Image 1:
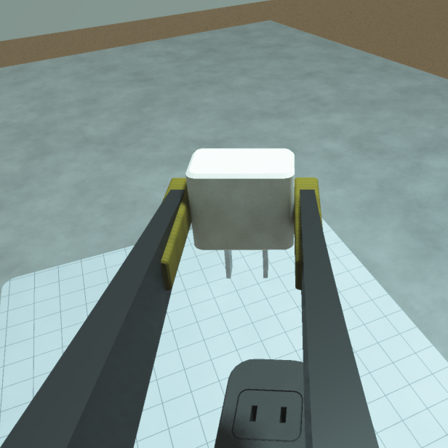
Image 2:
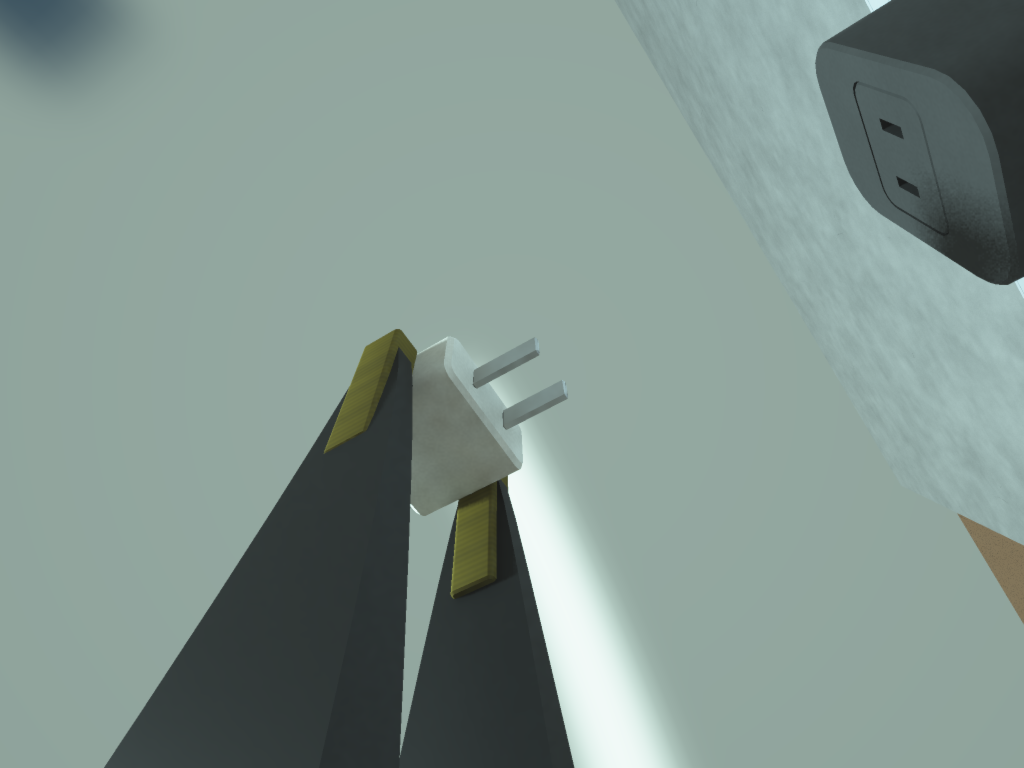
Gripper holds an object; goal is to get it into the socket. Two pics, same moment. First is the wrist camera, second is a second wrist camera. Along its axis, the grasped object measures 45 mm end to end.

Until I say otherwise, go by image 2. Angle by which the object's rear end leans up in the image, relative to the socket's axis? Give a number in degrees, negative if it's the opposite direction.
1

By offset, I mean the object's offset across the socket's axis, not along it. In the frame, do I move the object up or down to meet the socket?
up

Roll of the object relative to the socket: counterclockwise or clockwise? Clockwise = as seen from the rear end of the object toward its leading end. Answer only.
Counterclockwise

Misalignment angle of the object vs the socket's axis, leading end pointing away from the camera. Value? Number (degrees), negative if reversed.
0

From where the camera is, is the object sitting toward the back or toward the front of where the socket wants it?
back
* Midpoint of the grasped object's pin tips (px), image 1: (247, 272)
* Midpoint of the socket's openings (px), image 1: (268, 414)
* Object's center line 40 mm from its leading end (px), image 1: (242, 174)
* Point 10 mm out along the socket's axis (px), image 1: (267, 399)
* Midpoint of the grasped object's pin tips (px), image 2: (552, 367)
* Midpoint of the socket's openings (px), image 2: (899, 158)
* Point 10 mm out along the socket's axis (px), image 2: (847, 187)
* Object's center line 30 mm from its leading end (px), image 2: (439, 426)
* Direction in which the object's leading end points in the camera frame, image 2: [0.86, -0.45, -0.24]
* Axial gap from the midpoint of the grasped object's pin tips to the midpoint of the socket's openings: 77.6 mm
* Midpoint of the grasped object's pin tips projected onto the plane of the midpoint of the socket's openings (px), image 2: (900, 174)
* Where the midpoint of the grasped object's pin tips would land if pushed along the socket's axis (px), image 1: (259, 409)

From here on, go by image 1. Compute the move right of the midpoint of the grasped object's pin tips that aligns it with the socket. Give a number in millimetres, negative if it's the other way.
3.8

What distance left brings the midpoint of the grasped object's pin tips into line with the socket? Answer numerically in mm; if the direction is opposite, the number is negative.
-3.8

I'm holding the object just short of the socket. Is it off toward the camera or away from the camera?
It's off away from the camera.

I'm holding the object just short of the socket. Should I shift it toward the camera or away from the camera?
I should shift it toward the camera.
